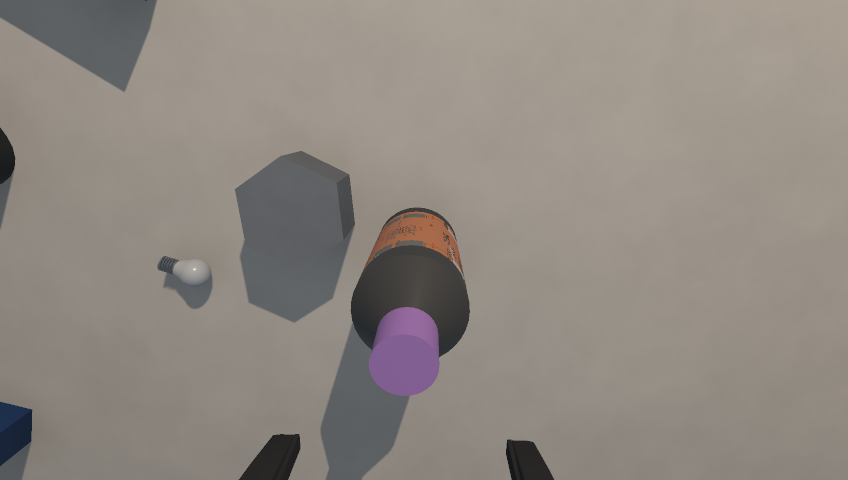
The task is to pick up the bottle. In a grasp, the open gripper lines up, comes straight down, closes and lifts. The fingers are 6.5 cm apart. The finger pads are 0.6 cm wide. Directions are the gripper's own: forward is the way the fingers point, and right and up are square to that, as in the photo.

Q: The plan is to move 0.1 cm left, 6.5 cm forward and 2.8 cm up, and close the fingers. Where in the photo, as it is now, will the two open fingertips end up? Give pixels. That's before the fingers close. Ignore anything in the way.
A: (338, 280) and (483, 283)

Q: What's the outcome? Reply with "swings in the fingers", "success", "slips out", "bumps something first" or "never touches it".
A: never touches it
